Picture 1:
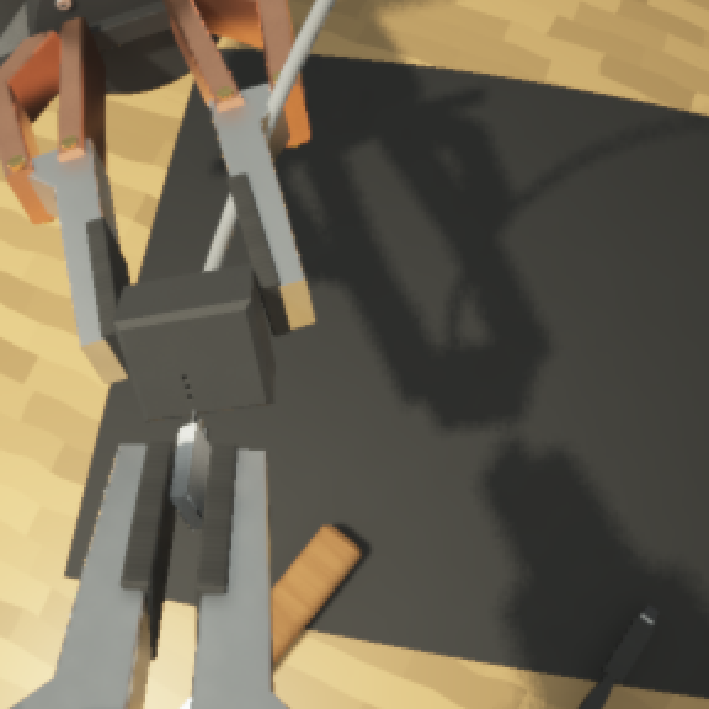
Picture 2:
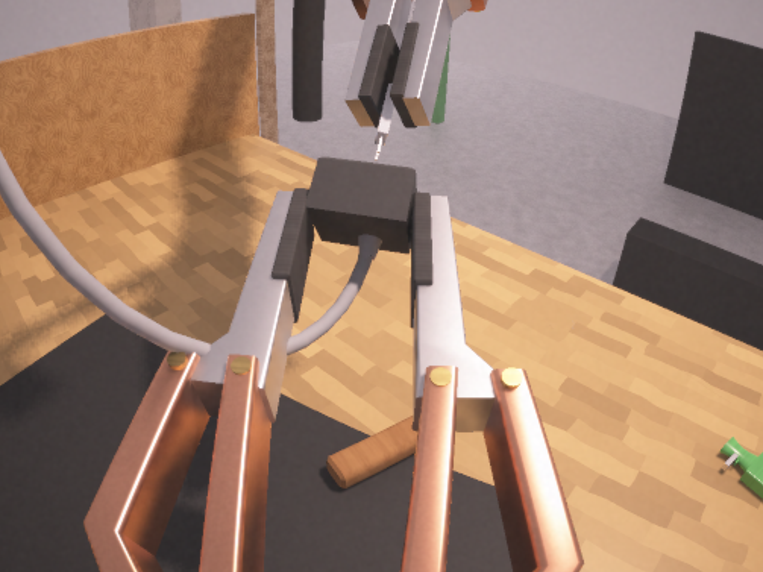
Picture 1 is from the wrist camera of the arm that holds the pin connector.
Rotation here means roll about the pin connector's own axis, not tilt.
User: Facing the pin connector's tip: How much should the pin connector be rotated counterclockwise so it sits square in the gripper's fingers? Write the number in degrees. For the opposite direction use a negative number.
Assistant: 26
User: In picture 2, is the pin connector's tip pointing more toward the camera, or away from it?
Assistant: toward
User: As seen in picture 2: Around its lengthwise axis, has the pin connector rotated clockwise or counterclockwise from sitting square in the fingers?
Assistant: clockwise
